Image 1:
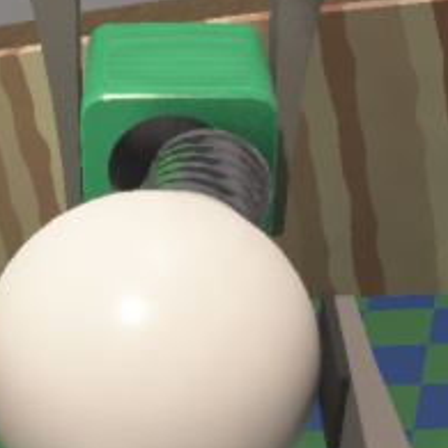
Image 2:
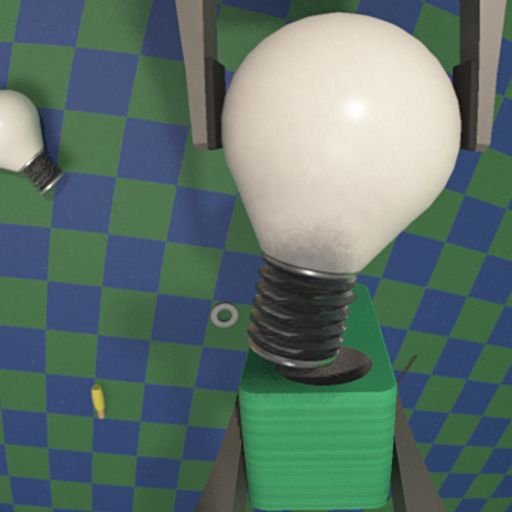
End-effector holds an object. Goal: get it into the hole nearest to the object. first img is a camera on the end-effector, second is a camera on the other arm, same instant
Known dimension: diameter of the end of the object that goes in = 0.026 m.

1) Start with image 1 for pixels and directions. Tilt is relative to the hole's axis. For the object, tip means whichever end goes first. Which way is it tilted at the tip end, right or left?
right
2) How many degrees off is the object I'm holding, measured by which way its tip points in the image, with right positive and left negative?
13°
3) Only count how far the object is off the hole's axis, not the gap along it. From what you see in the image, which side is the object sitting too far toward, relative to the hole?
The right
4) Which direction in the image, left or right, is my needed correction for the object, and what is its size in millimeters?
Left, 8.4 mm
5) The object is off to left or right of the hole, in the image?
Right
